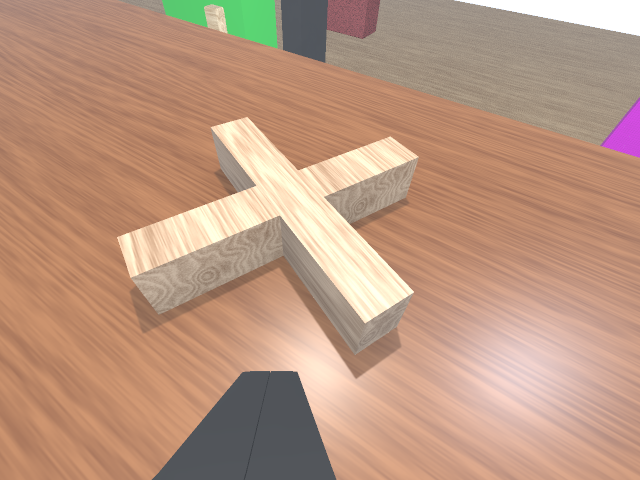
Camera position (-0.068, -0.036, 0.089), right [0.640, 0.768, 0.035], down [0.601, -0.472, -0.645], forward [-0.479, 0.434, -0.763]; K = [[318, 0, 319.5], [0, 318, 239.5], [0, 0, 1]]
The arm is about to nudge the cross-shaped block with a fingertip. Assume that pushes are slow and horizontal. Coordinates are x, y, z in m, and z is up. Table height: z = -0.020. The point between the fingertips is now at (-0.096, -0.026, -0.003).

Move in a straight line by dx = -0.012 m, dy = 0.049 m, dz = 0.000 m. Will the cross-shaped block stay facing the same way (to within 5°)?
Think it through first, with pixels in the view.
The push goes from (270, 377) to (365, 260).
In the view, it goes mostly up.
The center of mass is at (290, 213). Projected to the push's height, it's at (290, 204).
The push's line passes right of the center of mass.
Pushing up, right of the center of mass, turns it counterclockwise.
Answer: No.

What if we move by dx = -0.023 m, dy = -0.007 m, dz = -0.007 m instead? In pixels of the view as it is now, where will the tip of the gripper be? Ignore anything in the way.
(214, 339)

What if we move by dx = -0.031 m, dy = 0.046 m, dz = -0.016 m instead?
(323, 257)

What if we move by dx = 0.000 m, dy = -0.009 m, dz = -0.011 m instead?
(246, 409)

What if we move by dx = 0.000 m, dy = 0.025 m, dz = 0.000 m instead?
(336, 324)

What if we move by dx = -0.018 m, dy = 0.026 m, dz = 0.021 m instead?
(303, 245)

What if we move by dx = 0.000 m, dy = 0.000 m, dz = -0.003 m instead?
(271, 379)
